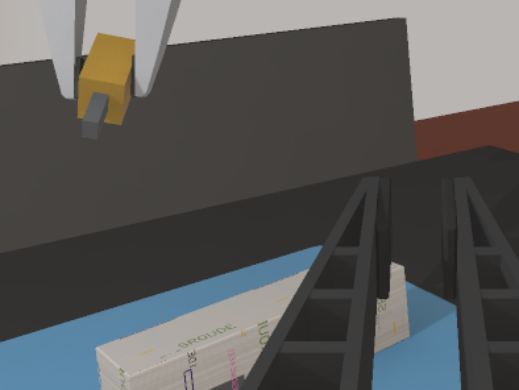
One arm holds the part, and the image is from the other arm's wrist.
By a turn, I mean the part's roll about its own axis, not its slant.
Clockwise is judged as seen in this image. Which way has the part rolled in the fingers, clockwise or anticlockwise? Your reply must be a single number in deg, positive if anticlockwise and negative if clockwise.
-16.6

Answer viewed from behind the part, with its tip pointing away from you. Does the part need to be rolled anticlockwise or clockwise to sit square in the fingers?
Clockwise

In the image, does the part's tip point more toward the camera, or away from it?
Toward

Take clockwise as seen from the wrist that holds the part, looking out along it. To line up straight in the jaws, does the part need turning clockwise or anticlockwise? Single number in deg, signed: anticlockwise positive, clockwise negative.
-16.6
